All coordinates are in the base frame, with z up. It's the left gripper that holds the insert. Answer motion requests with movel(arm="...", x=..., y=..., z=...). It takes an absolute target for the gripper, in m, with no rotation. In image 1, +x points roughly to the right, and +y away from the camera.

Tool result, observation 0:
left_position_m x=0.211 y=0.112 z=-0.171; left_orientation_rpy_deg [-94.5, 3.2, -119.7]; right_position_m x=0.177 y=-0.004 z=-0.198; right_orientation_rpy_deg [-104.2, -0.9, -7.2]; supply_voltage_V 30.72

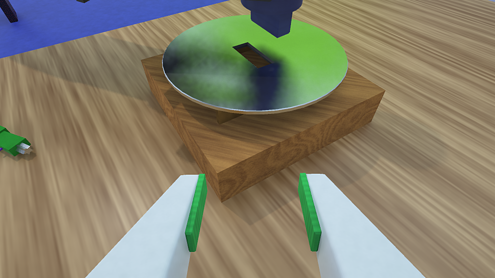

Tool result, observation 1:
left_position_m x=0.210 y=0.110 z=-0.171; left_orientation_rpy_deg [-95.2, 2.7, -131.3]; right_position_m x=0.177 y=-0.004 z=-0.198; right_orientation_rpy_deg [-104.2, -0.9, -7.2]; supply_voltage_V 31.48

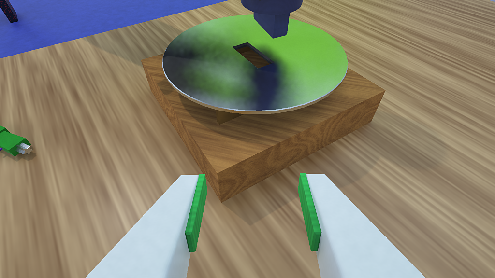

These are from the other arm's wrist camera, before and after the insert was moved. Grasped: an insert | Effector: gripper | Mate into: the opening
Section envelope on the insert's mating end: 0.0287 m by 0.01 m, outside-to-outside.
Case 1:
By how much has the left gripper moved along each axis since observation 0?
x=-0.001 y=-0.002 z=0.000
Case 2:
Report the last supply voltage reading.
31.48 V
